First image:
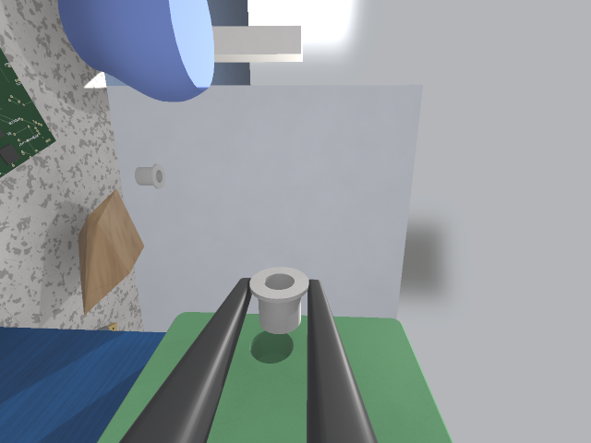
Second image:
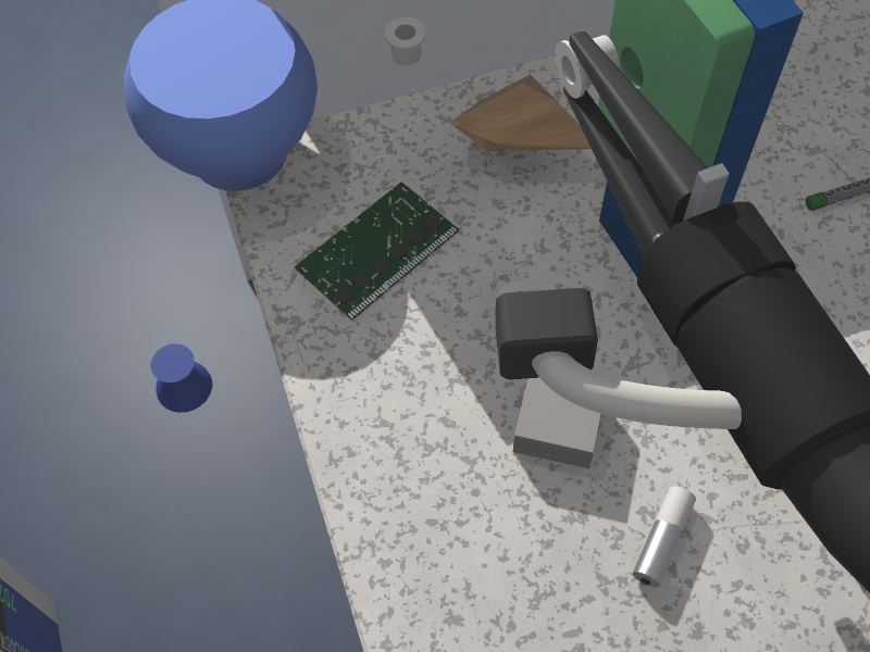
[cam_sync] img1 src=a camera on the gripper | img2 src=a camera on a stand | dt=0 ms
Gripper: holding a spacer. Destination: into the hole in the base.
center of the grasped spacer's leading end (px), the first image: (280,319)
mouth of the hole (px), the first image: (271,345)
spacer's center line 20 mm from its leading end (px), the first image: (279,282)
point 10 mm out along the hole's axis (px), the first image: (271,327)
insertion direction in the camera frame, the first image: [0.00, 0.93, 0.37]
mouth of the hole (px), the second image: (631,67)
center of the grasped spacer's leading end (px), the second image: (608,56)
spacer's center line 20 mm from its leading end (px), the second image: (569,69)
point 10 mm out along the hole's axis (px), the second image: (612,75)
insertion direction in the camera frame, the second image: [0.90, -0.38, 0.20]
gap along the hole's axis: 7.5 mm
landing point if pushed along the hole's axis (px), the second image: (623,50)
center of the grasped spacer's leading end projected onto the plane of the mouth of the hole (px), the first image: (280,332)
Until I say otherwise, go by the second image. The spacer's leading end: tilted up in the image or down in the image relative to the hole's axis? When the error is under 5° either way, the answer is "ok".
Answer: ok
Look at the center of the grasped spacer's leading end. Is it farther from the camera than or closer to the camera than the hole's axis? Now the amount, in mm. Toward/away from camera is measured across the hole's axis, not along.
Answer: farther, 2.4 mm
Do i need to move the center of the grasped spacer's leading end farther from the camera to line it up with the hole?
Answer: no
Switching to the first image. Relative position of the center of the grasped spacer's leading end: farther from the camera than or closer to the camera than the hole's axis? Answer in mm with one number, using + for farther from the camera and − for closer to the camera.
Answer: 7.8
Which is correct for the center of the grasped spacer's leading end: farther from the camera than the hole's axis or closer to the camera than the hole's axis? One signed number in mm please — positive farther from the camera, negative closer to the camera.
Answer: 7.8
